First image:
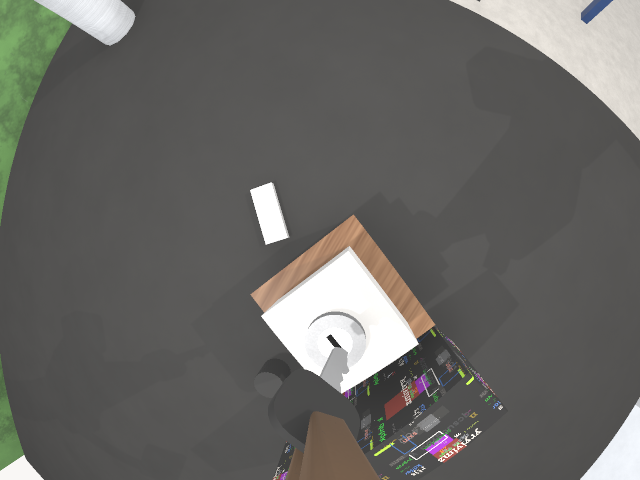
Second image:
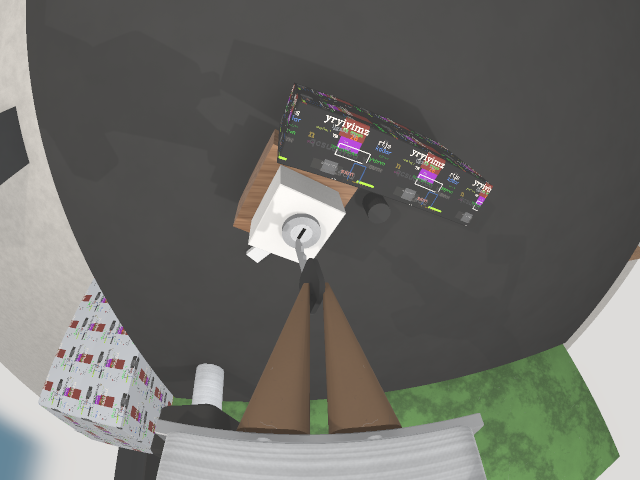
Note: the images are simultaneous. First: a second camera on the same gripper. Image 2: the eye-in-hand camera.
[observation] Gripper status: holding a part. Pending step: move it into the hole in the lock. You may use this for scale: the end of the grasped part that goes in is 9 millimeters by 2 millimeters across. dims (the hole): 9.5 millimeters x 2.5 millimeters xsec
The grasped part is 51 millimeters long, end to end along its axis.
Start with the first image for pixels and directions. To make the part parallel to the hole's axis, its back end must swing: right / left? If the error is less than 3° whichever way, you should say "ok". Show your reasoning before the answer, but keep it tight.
Tip at [343, 352]
50 mm back along its center line: [304, 445]
If it were straight, that would be at [334, 436]
The difference has a component of 28.1 px left
At about 4.22 px/mm, that's 28.1 / 4.22 = 6.7 mm
Its back end leans asin(6.7 / 50) = 8° that way, so its tip points right
Final answer: Right

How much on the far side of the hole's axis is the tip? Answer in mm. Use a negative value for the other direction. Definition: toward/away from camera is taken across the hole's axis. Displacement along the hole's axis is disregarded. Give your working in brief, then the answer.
The first image: tip at [343, 352], hole at [335, 343]
The second image: tip at [297, 240], hole at [301, 233]
Let g be the gap along the axis, d the offset away from the first image's camera, and s the offset to the right in the first image
s ≈ 4.0 mm
In the first image it looks 2.6 mm out along the axis: 0.4 g + 0.92 d - 0.04 s = 2.6
In the second image it looks 4.0 mm out along the axis: 0.59 g - 0.19 d - 0.79 s = 4.0
Solving: g = 11.5 mm, d = -2.0 mm
Final answer: -2.0

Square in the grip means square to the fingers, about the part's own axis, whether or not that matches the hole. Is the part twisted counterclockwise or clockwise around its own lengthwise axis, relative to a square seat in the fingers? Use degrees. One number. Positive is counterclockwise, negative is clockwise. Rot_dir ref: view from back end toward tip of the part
-19

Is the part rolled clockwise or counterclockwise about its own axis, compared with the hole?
Counterclockwise

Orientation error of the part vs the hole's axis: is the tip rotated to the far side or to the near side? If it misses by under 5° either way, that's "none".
Near side
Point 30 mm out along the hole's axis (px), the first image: [328, 378]
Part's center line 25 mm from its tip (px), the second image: [306, 269]
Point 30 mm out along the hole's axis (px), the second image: [304, 263]
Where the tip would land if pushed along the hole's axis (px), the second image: [296, 229]
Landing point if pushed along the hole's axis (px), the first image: [345, 340]
